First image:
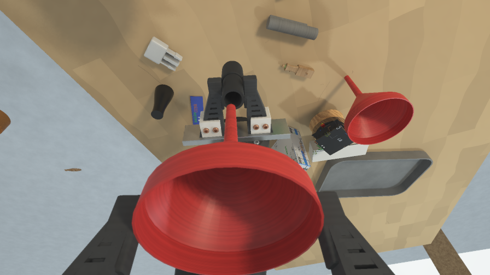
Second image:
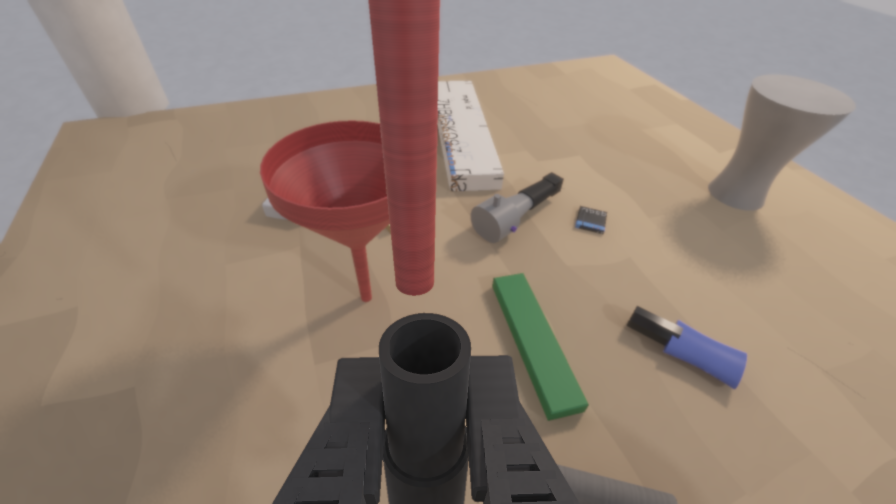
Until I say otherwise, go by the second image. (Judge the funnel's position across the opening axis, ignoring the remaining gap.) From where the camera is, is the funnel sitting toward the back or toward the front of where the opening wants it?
back

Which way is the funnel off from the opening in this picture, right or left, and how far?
Left, 1.5 mm
